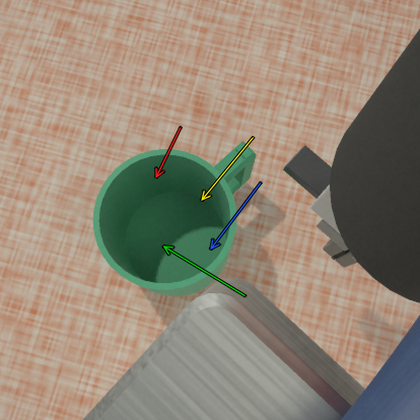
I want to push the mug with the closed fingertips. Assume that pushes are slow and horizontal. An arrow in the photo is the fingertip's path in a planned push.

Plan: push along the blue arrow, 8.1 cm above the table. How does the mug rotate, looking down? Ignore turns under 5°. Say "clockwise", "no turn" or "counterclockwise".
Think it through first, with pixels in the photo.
The push goes from (260, 182) to (211, 248).
In the photo, it goes mostly down.
The center of mass is at (178, 226). Projected to the push's height, it's at (173, 212).
The push's line passes right of the center of mass.
Pushing down, right of the center of mass, turns it clockwise.
Answer: clockwise
